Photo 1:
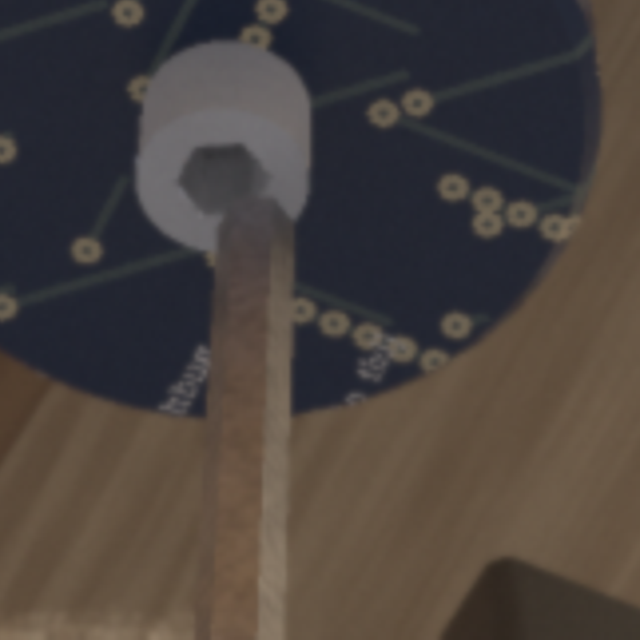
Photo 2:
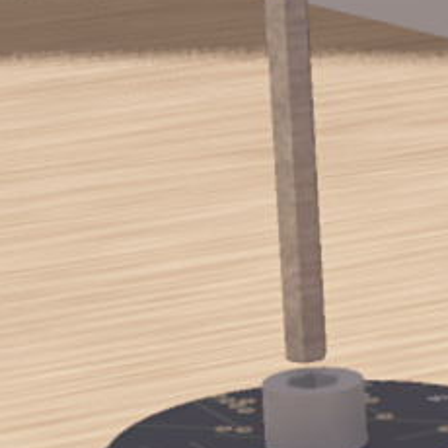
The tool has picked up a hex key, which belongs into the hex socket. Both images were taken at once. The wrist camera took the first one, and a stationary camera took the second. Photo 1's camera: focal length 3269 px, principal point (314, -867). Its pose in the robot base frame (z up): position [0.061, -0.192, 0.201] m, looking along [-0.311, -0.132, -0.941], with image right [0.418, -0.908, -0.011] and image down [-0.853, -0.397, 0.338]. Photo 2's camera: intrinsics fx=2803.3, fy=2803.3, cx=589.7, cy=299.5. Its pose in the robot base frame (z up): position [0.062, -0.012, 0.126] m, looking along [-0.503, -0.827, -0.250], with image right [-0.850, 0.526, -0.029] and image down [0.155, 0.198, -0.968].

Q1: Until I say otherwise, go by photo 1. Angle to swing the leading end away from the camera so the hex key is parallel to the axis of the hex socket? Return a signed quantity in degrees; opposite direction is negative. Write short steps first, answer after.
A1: If it were straight, the hex key would be seen about 38° from end-on
It's seen about 38° from end-on
Its rear end leans 38 - 38 = 0°
Final answer: 0
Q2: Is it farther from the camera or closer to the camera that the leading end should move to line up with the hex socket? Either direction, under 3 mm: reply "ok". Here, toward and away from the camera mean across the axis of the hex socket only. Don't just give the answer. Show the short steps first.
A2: Photo 1: leading end at (256, 222), hex socket at (222, 181)
Photo 2: leading end at (306, 358), hex socket at (313, 380)
Let g be the gap along the axis, d the offset away from photo 1's camera, and s the offset to the right in photo 1
s ≈ 1.9 mm
In photo 1 it looks 2.0 mm out along the axis: 0.61 g + 0.79 d - 0.01 s = 2.0
In photo 2 it looks 2.0 mm out along the axis: 0.96 g + 0.2 d + 0.19 s = 2.0
Solving: g = 1.4 mm, d = 1.5 mm
Final answer: ok
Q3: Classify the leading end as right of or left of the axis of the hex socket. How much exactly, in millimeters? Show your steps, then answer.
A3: Leading end at (256, 222), hex socket at (222, 181)
Gap along the axis ≈ 1.5 mm
Pushed straight in, it lands at (256, 203)
Its miss has a component of 35.5 px right
Scale that way ≈ 18.85 px/mm
Offset = 35.5 / 18.85 = 1.9 mm
Final answer: 1.9 mm right
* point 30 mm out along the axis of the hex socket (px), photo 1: (197, 613)
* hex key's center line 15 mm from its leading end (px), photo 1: (247, 423)
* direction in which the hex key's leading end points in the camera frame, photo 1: [0.01, -0.34, 0.94]
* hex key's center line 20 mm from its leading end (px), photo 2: (294, 141)
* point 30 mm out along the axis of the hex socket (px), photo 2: (294, 50)
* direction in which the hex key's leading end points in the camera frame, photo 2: [0.03, 0.97, 0.25]
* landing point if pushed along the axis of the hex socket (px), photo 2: (307, 374)
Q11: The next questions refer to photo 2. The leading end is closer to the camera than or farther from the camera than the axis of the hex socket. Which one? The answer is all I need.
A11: farther
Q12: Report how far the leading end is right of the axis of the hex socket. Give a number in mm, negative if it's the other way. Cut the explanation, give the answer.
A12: -0.5
